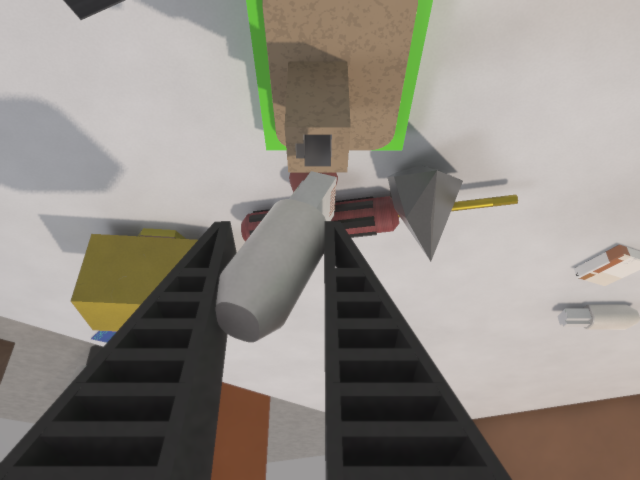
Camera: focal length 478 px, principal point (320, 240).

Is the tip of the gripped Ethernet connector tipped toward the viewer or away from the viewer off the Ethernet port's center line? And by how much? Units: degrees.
17° away
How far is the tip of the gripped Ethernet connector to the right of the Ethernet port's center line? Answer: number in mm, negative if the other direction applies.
1.4
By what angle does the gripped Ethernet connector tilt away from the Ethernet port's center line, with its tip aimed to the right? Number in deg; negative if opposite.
21
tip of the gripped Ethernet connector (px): (323, 193)
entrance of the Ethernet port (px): (317, 151)
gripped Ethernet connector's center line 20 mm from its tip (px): (291, 241)
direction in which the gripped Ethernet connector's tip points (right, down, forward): [0.36, -0.60, 0.72]
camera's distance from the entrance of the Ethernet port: 13.0 cm
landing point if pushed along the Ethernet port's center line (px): (323, 151)
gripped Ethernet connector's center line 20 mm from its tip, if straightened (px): (323, 261)
